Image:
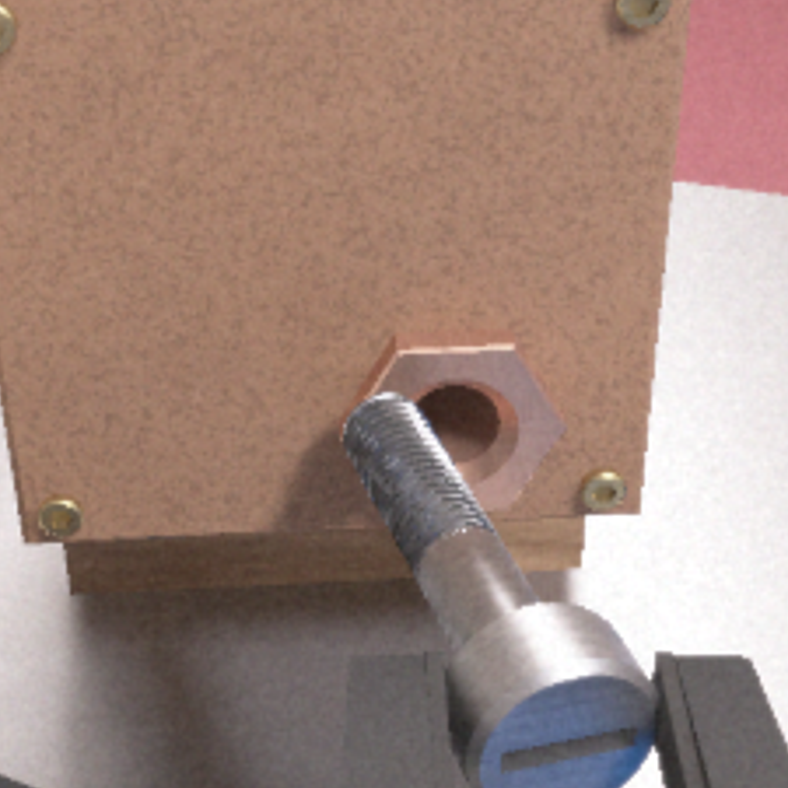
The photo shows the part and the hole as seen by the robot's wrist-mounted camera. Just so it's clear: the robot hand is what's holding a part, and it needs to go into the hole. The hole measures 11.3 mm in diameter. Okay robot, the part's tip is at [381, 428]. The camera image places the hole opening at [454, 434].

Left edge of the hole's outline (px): [407, 442]
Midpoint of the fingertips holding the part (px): [545, 678]
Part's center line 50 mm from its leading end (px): [539, 698]
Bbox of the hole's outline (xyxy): [407, 394, 502, 474]
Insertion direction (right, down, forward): [-0.05, -0.58, 0.81]
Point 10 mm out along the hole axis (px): [464, 483]
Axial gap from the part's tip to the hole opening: 1.2 mm
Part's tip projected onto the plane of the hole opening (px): [380, 422]
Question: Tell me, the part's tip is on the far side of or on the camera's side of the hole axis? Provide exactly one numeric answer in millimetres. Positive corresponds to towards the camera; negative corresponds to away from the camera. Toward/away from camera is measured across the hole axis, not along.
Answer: 3.4
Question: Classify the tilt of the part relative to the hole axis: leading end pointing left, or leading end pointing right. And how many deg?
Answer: Left, 13 deg
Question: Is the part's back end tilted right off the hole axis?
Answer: Yes
